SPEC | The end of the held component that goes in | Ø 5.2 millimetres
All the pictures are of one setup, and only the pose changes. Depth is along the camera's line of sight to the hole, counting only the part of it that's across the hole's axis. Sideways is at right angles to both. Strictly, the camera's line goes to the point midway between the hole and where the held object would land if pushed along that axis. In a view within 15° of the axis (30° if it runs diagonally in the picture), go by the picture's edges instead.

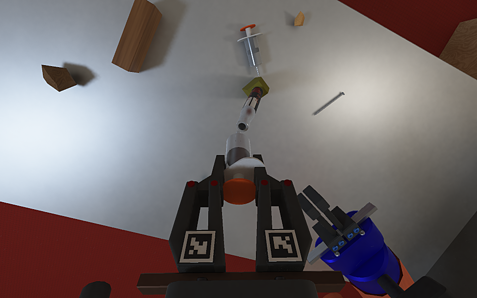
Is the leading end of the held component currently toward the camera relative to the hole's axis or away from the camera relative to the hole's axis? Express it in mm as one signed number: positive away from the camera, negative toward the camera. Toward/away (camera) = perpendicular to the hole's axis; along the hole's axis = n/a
3.3

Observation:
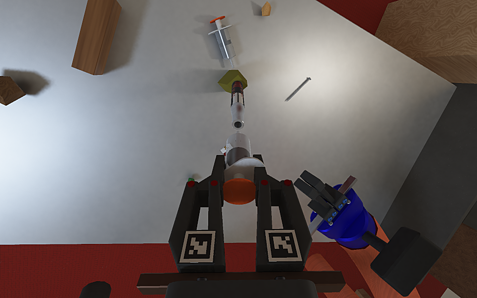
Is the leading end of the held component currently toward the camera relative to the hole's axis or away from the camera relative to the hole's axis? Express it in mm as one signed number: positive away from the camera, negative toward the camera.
0.0

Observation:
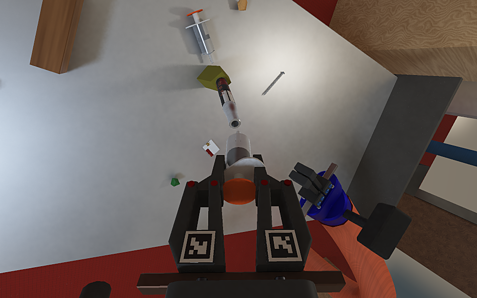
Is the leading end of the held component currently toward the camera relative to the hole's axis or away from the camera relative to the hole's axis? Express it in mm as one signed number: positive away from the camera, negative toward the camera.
-1.9

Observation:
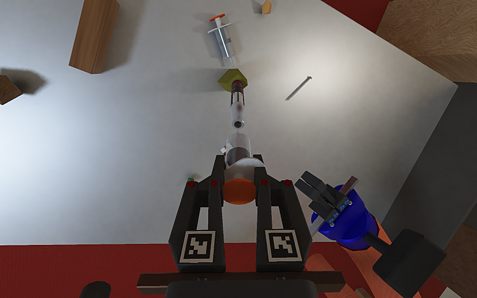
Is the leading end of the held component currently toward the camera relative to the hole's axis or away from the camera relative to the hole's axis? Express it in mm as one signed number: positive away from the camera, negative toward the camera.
1.8

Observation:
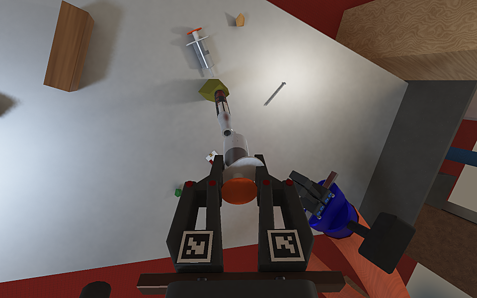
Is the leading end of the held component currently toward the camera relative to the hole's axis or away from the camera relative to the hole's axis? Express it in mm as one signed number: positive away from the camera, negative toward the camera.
-9.8

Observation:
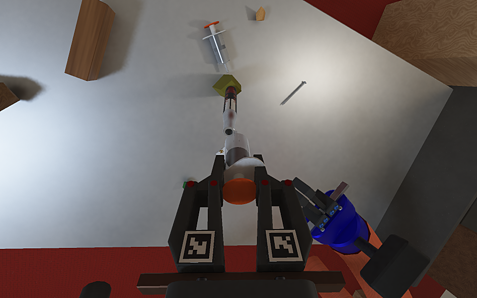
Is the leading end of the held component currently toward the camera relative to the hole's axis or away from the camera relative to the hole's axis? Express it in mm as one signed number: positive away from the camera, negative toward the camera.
-7.0

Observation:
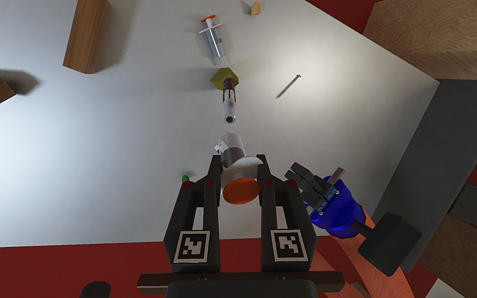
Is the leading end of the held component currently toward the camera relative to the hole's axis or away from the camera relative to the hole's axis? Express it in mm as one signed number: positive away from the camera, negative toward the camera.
0.8

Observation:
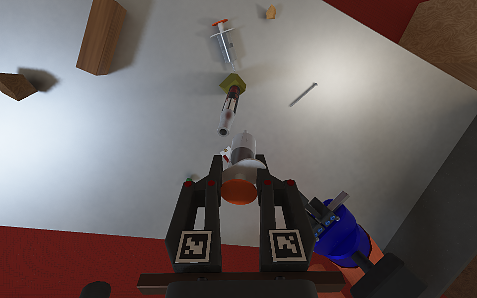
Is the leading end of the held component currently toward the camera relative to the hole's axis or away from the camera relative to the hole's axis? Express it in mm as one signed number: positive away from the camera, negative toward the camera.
-10.6
